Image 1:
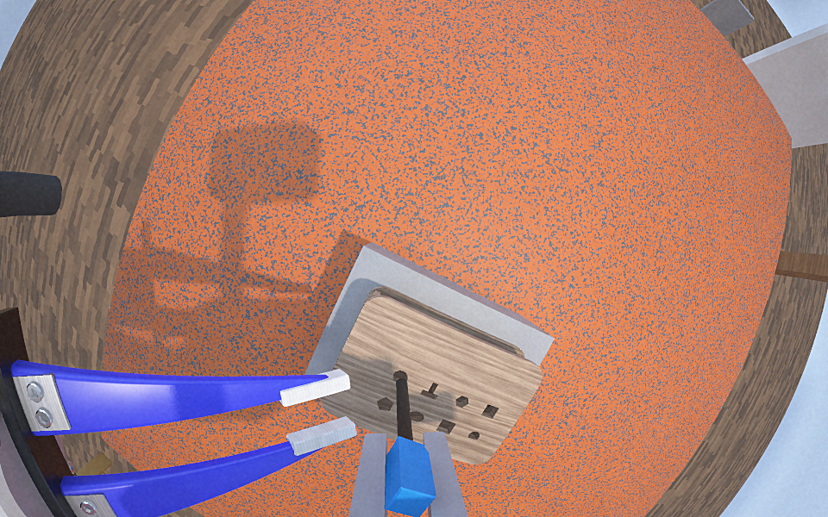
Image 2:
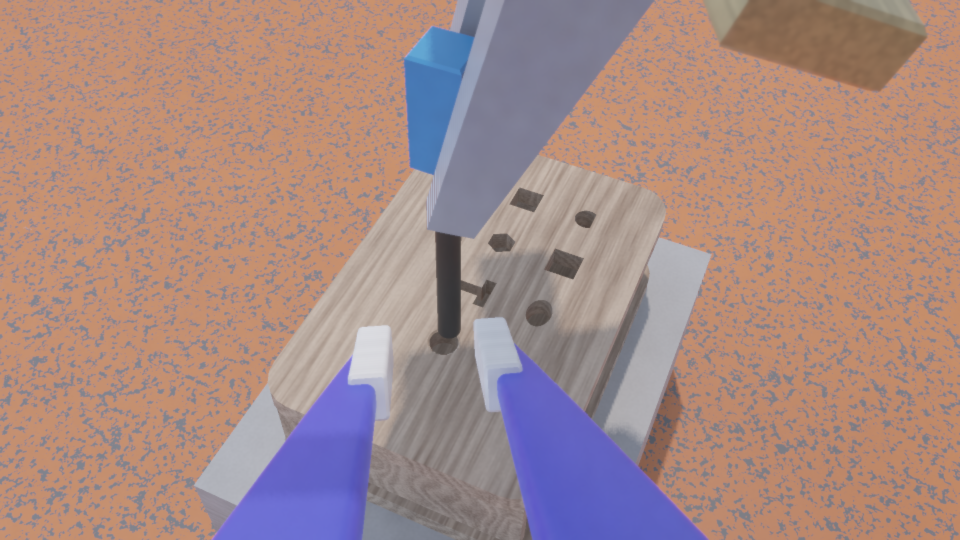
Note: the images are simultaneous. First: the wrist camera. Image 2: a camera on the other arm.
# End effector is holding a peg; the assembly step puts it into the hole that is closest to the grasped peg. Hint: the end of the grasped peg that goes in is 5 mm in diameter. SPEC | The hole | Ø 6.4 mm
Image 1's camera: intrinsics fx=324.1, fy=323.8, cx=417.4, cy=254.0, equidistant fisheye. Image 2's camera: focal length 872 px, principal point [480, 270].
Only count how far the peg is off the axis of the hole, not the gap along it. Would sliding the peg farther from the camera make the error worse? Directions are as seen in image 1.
Yes

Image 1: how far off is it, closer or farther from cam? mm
farther, 1 mm

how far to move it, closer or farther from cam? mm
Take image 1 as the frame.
closer, 1 mm

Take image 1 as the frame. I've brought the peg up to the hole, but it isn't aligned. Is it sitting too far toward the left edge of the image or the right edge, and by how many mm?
The right edge, 1 mm

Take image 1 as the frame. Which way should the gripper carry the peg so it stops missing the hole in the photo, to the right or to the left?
It should carry it to the left.
